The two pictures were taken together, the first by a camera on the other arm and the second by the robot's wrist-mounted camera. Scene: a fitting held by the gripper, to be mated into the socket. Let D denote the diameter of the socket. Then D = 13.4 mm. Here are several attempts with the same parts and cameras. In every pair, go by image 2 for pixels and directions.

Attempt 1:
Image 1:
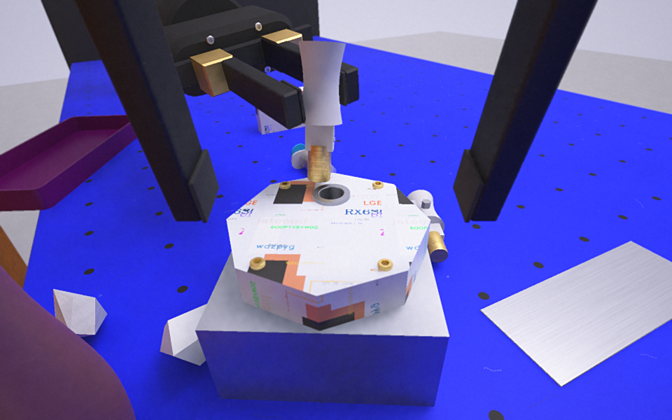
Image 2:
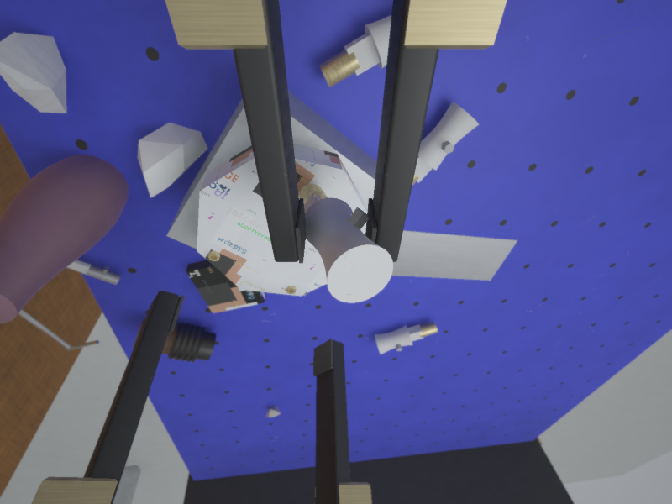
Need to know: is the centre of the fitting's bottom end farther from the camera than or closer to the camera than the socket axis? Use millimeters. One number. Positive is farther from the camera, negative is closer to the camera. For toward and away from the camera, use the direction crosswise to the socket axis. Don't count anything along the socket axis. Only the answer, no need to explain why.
-11.7

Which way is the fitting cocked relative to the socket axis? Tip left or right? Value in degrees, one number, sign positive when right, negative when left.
-10

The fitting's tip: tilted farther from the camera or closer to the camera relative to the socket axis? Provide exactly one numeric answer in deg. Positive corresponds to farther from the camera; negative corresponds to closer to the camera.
6
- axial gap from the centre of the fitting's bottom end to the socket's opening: 3.4 mm

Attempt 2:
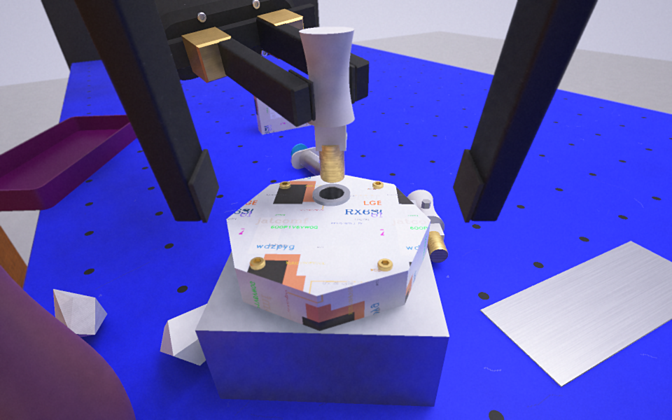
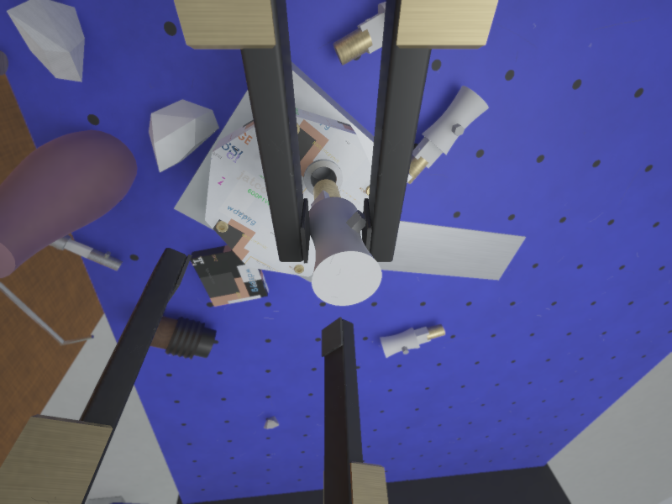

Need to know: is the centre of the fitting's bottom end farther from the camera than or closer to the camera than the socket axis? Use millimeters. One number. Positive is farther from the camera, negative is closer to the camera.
1.7

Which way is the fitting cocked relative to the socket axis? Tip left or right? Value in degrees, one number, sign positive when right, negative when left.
0

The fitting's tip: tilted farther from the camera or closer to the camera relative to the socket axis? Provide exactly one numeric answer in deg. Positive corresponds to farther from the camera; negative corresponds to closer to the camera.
0
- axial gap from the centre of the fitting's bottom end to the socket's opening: 10.1 mm

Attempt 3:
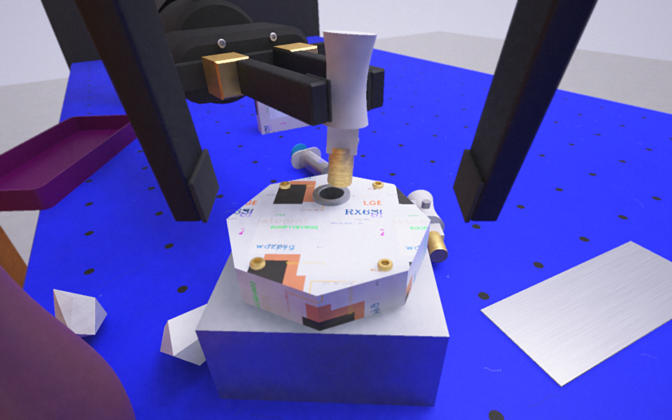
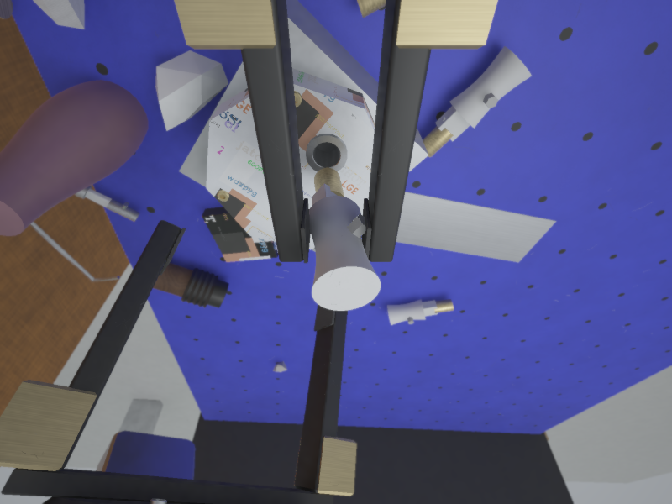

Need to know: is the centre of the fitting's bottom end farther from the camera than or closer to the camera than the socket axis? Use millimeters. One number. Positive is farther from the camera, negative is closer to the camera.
7.3

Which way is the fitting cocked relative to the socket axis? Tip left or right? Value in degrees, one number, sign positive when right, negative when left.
-7

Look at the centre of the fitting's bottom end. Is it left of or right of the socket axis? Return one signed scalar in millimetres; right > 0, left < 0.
0.6

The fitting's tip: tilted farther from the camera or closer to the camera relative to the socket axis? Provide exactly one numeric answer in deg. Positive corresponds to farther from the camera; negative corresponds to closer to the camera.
1
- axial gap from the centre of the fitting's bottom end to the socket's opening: 9.2 mm

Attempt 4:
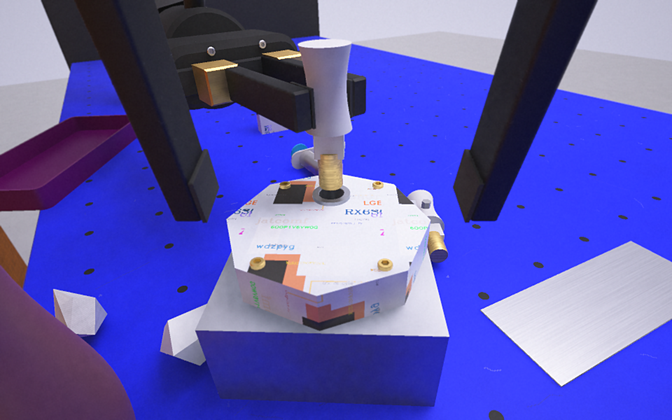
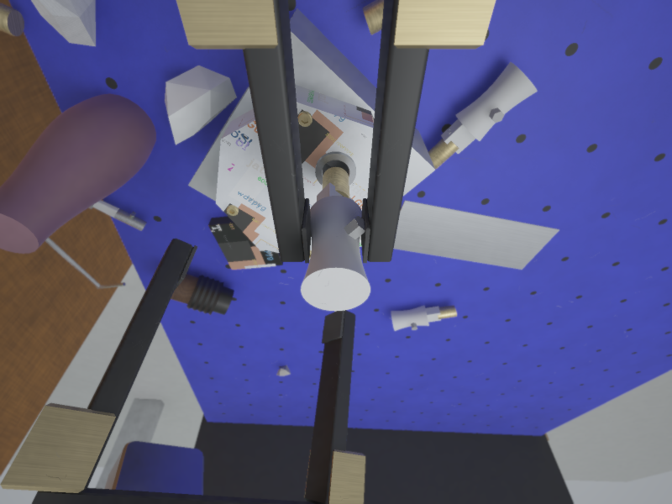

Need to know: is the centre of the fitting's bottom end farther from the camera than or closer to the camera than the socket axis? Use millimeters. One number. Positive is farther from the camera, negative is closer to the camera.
0.0

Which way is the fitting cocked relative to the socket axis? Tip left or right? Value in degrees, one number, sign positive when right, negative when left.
0

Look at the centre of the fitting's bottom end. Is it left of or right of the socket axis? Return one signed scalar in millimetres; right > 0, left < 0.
0.0

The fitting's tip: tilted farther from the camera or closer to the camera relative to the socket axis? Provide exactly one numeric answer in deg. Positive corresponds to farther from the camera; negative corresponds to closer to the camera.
0
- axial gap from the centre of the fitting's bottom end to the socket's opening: 4.9 mm

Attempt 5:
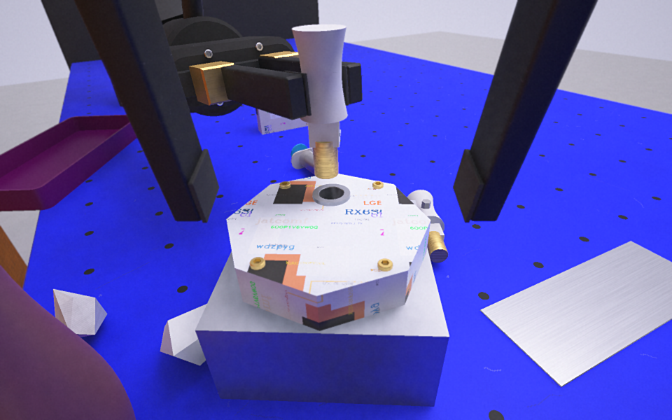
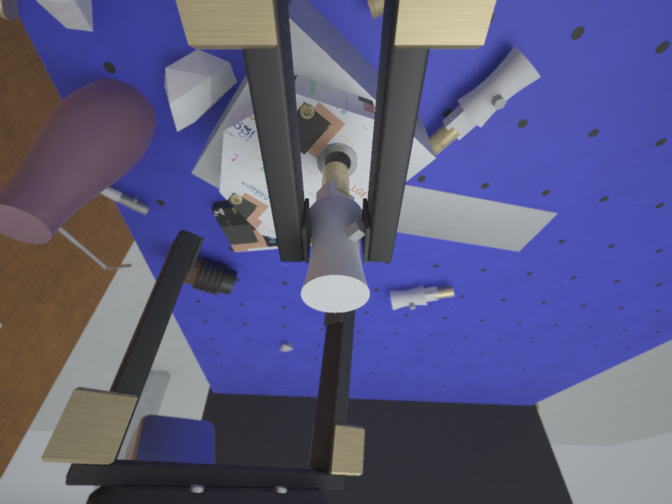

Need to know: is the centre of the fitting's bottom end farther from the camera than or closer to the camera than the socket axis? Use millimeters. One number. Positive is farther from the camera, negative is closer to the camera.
-2.3

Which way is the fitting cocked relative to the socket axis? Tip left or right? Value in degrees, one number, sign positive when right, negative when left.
0

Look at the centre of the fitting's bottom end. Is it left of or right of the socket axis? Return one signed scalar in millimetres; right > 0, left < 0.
-0.9

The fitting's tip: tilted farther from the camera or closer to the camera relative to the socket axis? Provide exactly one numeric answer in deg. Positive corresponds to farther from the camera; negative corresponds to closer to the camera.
0
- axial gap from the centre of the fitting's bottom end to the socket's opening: 10.8 mm
